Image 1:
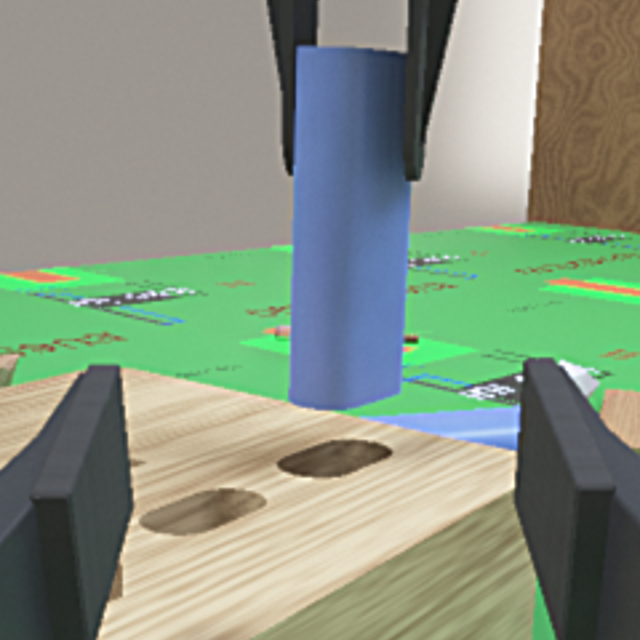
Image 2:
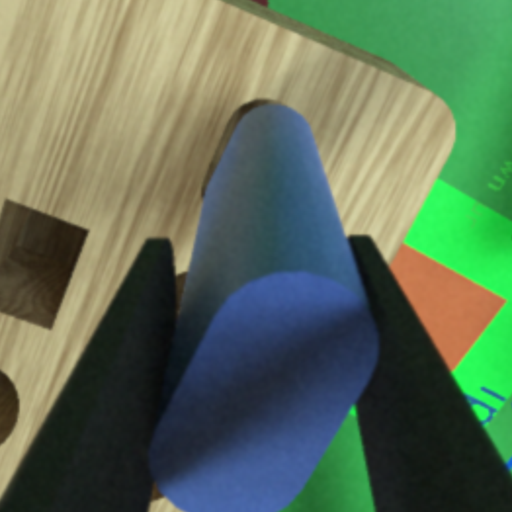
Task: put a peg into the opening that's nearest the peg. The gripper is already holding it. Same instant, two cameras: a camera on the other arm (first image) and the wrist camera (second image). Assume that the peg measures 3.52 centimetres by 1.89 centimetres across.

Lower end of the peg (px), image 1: [346, 395]
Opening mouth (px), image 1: [336, 457]
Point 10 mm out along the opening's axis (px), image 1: [337, 420]
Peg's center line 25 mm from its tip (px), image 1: [349, 297]
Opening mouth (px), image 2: [252, 165]
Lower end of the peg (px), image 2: [257, 173]
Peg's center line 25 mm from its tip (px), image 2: [258, 212]
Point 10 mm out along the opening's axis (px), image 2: [251, 177]
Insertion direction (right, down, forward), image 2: [-0.01, -0.29, 0.96]
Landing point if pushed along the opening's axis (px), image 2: [257, 154]
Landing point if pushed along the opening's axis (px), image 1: [344, 454]

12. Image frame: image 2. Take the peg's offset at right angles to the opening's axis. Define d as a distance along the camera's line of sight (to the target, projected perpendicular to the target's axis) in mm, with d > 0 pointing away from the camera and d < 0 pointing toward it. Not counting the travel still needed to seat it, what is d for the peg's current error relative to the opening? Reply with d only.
-3.0

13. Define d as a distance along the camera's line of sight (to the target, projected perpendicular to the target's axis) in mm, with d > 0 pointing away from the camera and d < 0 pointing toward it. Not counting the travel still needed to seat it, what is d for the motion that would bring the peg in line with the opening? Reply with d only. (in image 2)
3.0

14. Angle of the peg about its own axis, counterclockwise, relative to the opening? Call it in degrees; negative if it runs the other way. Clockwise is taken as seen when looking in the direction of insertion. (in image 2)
-3

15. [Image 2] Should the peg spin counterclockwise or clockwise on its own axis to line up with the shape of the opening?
Counterclockwise

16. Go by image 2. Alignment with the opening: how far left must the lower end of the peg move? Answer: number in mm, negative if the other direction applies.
1.5

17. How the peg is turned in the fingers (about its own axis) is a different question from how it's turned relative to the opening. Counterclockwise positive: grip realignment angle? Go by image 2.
+26°

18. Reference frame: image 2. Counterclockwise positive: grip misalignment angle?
-26°
